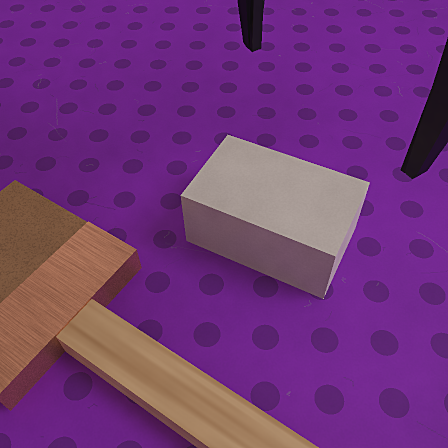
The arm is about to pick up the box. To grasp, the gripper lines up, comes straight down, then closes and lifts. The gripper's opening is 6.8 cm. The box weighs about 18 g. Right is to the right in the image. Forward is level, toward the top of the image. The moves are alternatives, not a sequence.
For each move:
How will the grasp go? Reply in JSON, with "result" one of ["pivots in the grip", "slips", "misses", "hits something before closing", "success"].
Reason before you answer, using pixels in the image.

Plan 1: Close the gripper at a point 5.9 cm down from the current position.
Open fingertips: (251, 172) and (359, 283)
Their height above the table: 1.5 cm
Way in: a finger hits the box at (247, 149).
Answer: {"result": "hits something before closing"}

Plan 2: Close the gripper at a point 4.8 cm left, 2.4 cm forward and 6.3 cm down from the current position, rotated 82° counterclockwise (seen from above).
Open fingertips: (109, 212) and (253, 162)
Their height above the table: 1.1 cm
Way in: clear.
The fingers overlap it by 1.8 cm from their tips.
They meet a corner or a slope.
That's too steep for friction to hold.
Answer: {"result": "slips"}

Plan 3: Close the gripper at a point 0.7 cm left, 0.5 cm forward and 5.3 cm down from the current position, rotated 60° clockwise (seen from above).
Open fingertips: (246, 268) and (312, 151)
Their height above the table: 2.0 cm
Way in: clear.
The fingers overlap it by 0.9 cm from their tips.
Width at the pads: 3.8 cm
Once gripped, the pads press on it head-on.
Weight: about 18 g
Center of mass: (273, 213), 0.3 cm horizontally from the middle of where it's gripped
The pads can hold that.
Answer: {"result": "success"}

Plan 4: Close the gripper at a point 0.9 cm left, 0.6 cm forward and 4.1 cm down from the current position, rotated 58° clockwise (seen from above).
Open fingertips: (244, 249) and (308, 129)
Their height above the table: 3.2 cm
Way in: clear.
Between the pads: nothing. They close 0.3 cm short of it.
Answer: {"result": "misses"}

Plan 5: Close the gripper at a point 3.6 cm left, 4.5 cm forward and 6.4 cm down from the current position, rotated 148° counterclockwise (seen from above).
Open fingertips: (211, 110) and (212, 211)
Their height above the table: 0.9 cm
Way in: a finger hits the box at (215, 182).
Answer: {"result": "hits something before closing"}

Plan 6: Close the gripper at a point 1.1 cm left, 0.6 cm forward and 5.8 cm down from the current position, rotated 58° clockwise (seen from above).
Open fingertips: (239, 275) and (300, 157)
Their height above the table: 1.6 cm
Way in: clear.
The fingers overlap it by 1.3 cm from their tips.
Width at the pads: 3.8 cm
Once gripped, the pads press on it head-on.
Weight: about 18 g
Center of mass: (273, 213), 0.1 cm horizontally from the middle of where it's gripped
The pads can hold that.
Answer: {"result": "success"}
